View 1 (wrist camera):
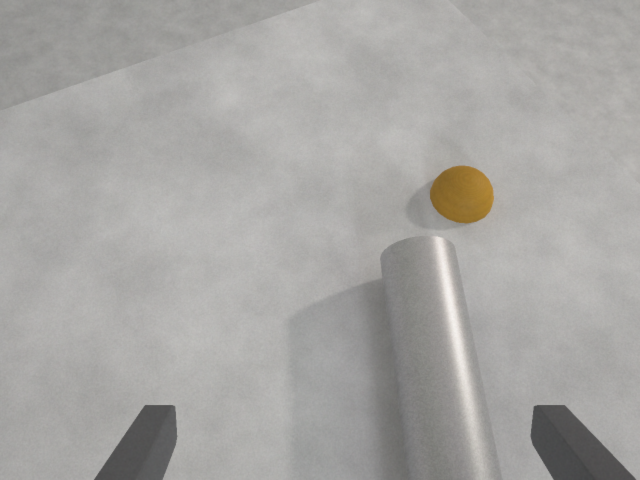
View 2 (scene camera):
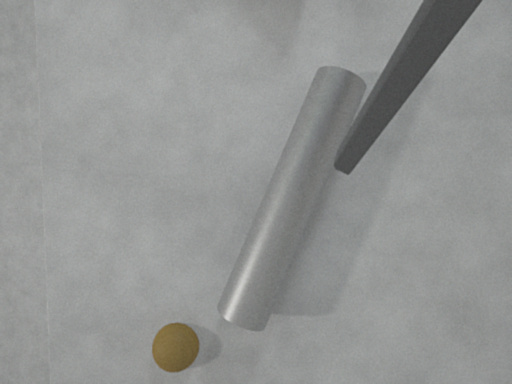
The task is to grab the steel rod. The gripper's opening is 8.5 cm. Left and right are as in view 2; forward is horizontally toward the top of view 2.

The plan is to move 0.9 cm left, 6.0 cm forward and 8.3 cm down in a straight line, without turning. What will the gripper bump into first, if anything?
Nothing
